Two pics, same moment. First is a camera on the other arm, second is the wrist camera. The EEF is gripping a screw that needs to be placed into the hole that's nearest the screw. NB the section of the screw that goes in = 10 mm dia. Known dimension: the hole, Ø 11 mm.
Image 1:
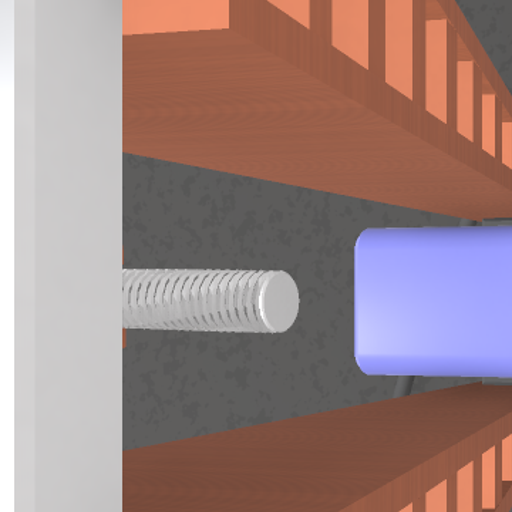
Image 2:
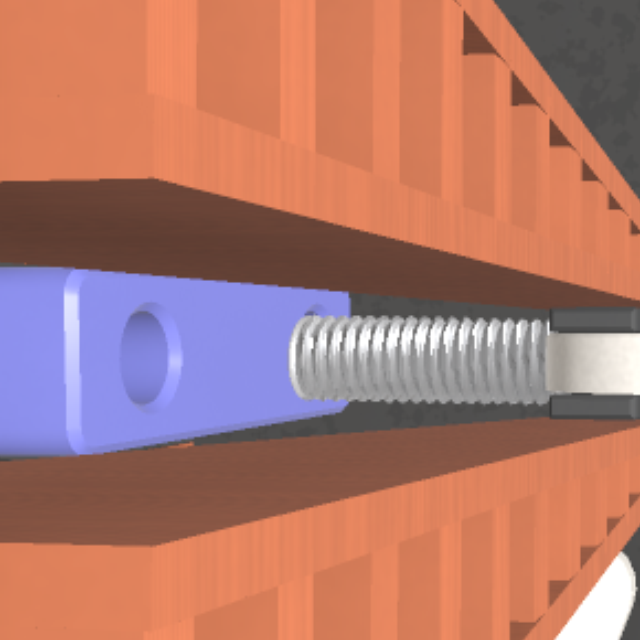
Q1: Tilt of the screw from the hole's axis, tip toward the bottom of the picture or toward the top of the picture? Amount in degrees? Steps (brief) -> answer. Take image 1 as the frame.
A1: Tip at (281, 301)
20 mm back along its center line: (173, 299)
If it were straight, that would be at (170, 301)
The difference has a component of 2.2 px toward the top of the picture
At about 6.2 px/mm, that's 2.2 / 6.2 = 0.4 mm
Its back end leans asin(0.4 / 20) = 1° that way, so its tip points toward the bottom of the picture
So: Down, 1°

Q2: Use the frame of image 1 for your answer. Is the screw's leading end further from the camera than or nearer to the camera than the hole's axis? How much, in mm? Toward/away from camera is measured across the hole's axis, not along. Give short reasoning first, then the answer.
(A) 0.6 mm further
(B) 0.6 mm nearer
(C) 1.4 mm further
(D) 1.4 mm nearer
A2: Image 1: tip at (281, 301), hole at (400, 301)
Image 2: tip at (304, 357), hole at (152, 357)
Let g be the gap along the axis, d the offset away from image 1's camera, and s the offset downward in image 1
s ≈ 0.0 mm
In image 1 it looks 18.0 mm out along the axis: 0.9 g - 0.44 d = 18.0
In image 2 it looks 15.9 mm out along the axis: 0.86 g + 0.5 d - 0.02 s = 15.9
Solving: g = 19.3 mm, d = -1.4 mm
So: D

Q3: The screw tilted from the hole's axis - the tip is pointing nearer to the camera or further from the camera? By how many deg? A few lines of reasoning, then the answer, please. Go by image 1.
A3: Tip at (281, 301)
20 mm back along its center line: (173, 299)
If it were straight, that would be at (170, 301)
The difference has a component of 2.5 px further from the camera
At about 4.36 px/mm, that's 2.5 / 4.36 = 0.6 mm
Its back end leans asin(0.6 / 20) = 2° that way, so its tip points nearer to the camera
So: Nearer, 2°

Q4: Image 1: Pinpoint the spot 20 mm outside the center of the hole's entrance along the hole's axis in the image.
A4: (283, 301)

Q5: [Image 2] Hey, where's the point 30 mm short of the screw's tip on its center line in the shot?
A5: (563, 362)

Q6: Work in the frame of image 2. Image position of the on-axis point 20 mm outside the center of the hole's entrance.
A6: (316, 357)

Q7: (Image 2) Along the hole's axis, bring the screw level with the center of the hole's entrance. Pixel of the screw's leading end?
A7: (144, 357)

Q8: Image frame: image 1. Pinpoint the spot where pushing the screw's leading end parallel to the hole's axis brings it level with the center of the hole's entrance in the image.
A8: (396, 301)
